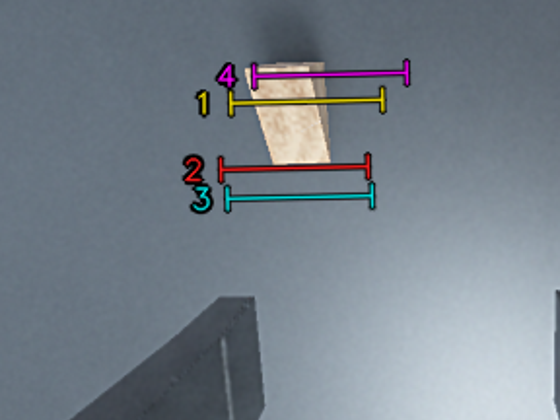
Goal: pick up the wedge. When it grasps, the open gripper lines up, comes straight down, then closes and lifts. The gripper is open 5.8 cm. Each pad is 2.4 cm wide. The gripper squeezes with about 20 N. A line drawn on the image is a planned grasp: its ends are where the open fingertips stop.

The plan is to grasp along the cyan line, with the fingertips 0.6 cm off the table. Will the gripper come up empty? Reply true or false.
true
